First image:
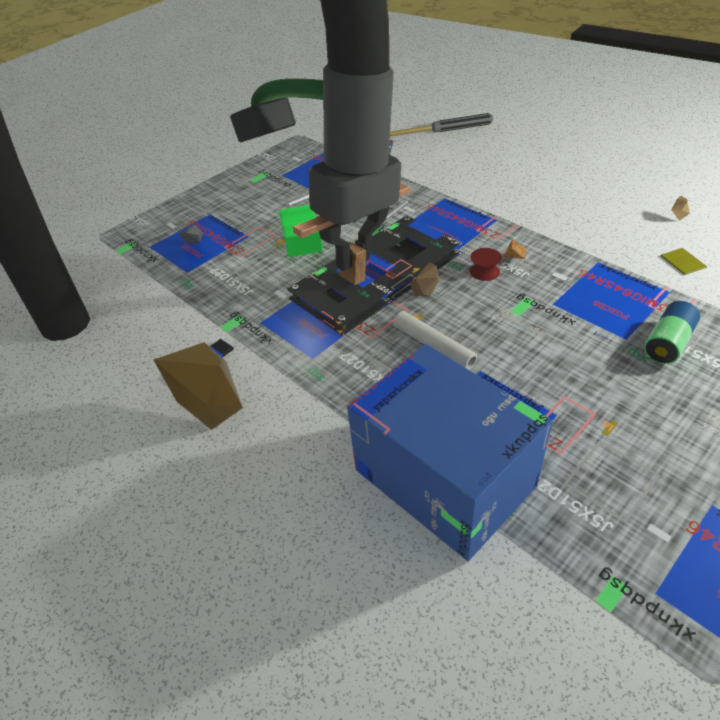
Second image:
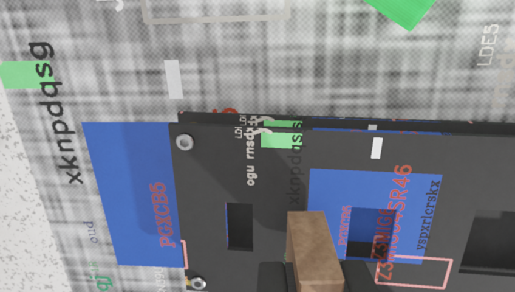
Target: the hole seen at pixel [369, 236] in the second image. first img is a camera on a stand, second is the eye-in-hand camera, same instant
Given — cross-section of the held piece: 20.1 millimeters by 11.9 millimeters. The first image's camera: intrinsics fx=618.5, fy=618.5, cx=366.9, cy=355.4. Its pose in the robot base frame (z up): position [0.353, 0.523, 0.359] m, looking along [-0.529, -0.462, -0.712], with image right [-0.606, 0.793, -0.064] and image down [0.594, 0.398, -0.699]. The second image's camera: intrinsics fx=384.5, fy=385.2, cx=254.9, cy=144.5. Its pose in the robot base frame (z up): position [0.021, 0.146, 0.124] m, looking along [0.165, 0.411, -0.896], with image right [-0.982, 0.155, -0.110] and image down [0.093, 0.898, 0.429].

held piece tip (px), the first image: (352, 278)
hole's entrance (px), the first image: (372, 271)
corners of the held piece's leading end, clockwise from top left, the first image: (340, 276), (349, 271), (363, 280), (355, 285)
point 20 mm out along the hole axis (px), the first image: (371, 253)
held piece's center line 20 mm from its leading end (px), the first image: (352, 259)
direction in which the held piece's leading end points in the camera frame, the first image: [-0.04, 0.76, 0.65]
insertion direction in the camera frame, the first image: [0.06, 0.70, 0.71]
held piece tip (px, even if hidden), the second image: (303, 234)
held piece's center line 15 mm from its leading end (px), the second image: (310, 265)
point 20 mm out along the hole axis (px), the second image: (380, 278)
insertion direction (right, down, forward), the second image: [0.11, -0.43, 0.90]
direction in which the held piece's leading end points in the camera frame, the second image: [-0.02, -0.44, 0.90]
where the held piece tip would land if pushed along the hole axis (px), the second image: (303, 227)
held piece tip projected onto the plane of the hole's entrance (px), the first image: (352, 282)
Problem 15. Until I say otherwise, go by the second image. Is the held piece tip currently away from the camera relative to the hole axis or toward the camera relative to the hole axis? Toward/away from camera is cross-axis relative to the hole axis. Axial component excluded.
toward
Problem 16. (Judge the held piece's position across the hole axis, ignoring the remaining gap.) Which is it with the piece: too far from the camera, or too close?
Too close to the camera, 6.3 mm.
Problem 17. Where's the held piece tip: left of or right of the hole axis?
left
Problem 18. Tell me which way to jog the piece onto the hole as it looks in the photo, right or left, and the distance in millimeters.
Right, 22.2 millimeters
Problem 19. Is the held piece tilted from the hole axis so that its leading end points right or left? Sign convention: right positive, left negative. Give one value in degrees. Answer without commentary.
-7
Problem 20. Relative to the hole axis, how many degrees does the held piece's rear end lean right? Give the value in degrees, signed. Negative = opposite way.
7
